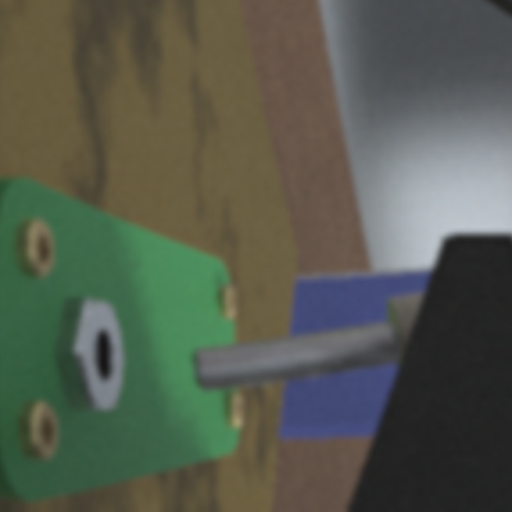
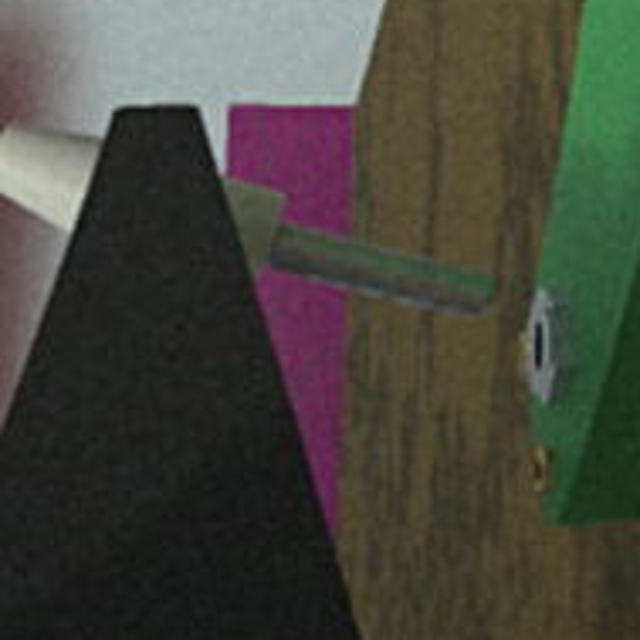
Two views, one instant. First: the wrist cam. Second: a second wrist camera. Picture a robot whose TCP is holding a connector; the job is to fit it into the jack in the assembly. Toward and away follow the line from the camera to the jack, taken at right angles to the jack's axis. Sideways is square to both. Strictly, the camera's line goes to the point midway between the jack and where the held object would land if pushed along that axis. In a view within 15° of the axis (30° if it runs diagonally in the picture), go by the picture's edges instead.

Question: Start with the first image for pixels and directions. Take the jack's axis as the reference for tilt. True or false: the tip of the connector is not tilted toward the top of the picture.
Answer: True
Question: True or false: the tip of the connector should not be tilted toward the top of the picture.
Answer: False
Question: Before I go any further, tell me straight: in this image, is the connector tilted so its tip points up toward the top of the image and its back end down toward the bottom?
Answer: No
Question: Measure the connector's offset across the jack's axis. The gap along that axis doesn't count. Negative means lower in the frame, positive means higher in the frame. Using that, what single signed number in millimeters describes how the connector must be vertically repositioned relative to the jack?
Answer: +1.2 mm
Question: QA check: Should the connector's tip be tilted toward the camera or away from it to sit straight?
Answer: The tip should be tilted 15° away from the camera.
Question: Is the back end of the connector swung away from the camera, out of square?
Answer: Yes
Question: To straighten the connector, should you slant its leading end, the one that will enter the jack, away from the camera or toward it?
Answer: away
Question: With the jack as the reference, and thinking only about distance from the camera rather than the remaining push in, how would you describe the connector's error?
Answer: Further from the camera than the target
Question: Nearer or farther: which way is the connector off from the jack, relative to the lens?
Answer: Farther
